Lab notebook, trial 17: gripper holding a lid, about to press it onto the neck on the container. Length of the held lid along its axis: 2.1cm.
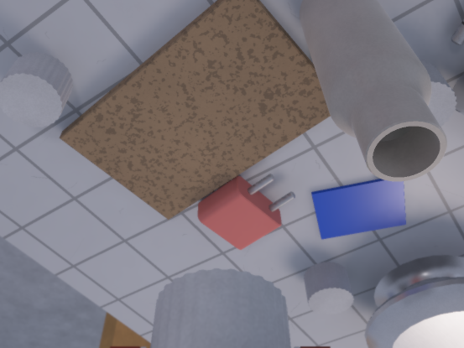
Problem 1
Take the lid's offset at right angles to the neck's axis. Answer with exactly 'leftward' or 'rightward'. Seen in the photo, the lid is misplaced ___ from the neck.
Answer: leftward
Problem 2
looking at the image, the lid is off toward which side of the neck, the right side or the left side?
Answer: the left side
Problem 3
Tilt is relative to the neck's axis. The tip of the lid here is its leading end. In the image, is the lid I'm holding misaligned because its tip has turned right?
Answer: Yes
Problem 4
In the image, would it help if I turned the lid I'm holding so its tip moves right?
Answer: No
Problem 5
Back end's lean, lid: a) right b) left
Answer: b
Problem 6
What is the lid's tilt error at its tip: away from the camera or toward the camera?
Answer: The tip is off by 2° toward the camera.
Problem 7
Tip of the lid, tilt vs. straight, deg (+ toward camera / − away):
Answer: 2°
